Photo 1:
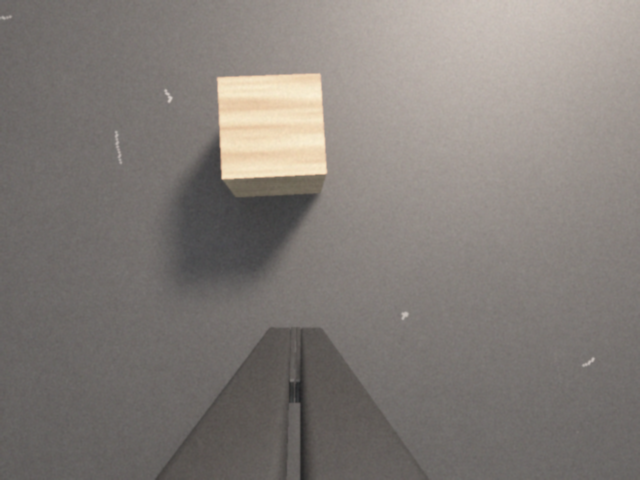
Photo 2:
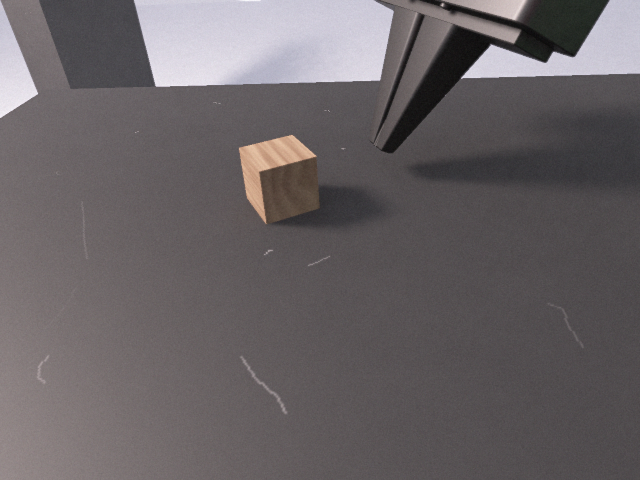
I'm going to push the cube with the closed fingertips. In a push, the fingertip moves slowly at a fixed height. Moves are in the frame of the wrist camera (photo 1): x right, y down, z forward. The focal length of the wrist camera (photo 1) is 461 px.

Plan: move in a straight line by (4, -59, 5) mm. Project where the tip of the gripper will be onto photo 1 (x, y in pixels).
(308, 138)

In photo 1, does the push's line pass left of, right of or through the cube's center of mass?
Right of it

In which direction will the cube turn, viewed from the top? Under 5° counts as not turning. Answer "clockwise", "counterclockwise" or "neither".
counterclockwise
